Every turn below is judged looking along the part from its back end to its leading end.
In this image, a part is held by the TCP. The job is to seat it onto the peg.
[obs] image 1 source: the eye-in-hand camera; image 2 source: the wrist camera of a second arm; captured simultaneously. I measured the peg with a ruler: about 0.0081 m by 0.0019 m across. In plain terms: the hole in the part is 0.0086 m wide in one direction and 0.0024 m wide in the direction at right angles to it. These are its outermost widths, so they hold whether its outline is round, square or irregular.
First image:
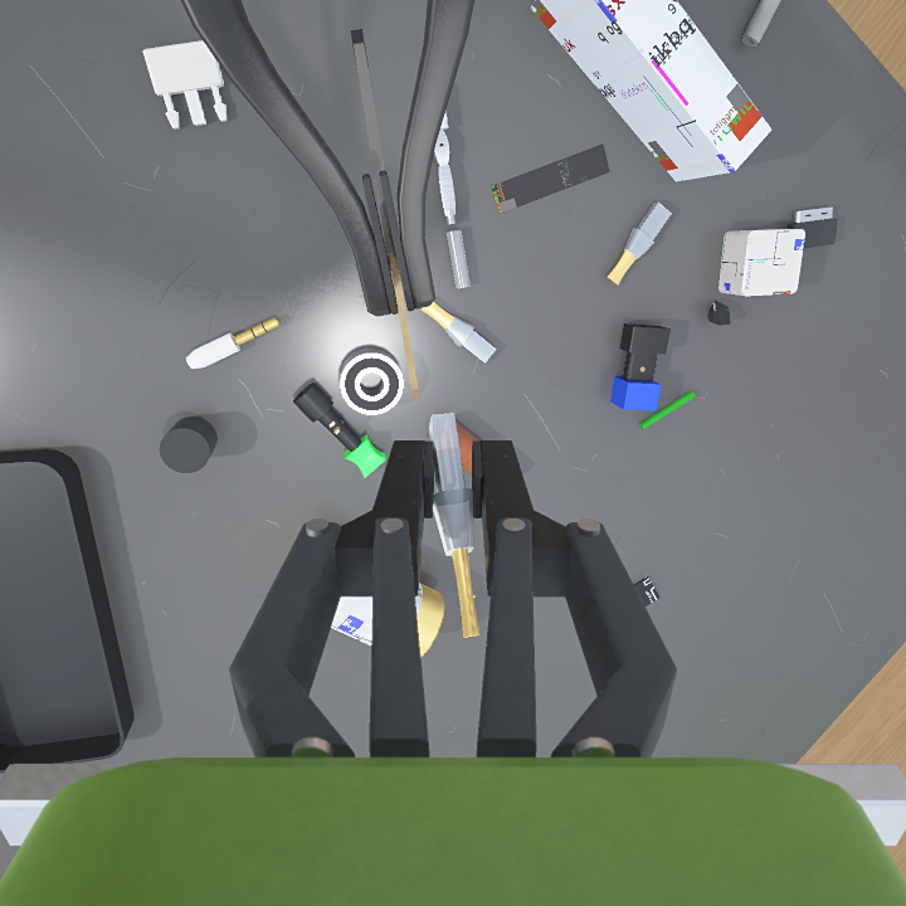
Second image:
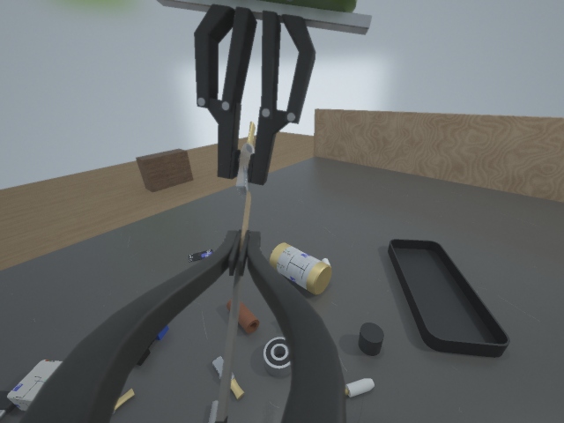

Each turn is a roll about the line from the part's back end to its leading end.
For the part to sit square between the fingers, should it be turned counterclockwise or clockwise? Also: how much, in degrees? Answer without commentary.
counterclockwise, 5°
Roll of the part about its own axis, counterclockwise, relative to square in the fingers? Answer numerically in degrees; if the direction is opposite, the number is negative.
-5
